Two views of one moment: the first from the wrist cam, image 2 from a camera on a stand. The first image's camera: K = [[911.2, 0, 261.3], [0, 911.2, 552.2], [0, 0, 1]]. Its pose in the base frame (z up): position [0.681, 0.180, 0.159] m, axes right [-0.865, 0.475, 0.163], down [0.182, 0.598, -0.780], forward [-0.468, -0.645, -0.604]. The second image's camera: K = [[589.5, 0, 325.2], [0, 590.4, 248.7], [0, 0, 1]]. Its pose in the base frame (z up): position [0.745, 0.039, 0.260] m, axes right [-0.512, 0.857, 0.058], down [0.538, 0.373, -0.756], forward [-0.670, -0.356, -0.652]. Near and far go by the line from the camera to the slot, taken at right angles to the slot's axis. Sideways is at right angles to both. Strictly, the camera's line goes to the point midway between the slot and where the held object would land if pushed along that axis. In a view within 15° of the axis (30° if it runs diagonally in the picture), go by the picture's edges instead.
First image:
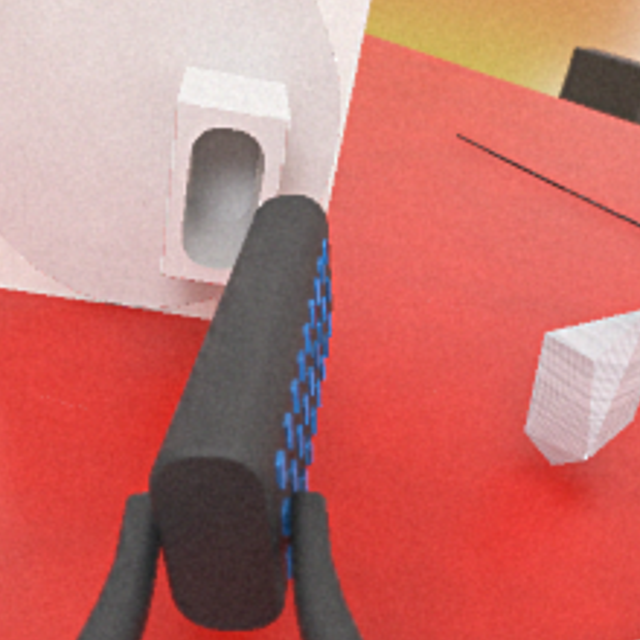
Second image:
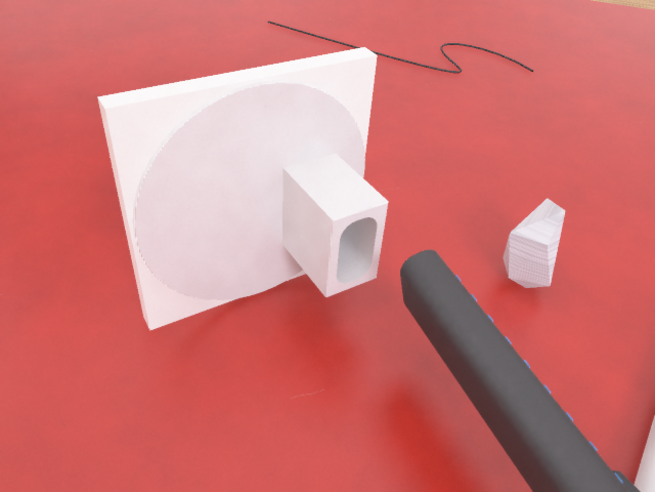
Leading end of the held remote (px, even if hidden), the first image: [294, 266]
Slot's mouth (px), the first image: [222, 201]
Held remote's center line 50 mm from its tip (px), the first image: [271, 350]
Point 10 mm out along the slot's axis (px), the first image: [221, 213]
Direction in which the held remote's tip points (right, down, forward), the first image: [0.13, -0.62, 0.78]
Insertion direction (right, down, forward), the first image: [-0.01, -0.61, 0.79]
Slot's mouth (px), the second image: [356, 251]
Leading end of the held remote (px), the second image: [419, 277]
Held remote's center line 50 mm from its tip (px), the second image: [480, 360]
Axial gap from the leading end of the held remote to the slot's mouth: 22.9 mm
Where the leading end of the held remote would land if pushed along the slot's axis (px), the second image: [390, 248]
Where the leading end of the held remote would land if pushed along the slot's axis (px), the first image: [290, 236]
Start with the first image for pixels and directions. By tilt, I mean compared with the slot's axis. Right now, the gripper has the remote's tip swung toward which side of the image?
Right
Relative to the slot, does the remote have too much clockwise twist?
No.
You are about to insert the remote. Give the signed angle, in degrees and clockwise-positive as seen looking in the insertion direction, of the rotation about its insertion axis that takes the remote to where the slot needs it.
+15°
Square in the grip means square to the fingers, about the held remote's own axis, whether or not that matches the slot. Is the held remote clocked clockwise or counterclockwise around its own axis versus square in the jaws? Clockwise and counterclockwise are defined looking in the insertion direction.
Counterclockwise
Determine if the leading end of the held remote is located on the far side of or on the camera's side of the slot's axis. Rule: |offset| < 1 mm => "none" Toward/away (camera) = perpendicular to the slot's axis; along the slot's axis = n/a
Far side
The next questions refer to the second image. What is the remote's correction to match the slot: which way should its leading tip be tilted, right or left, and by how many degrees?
Left, 7 degrees
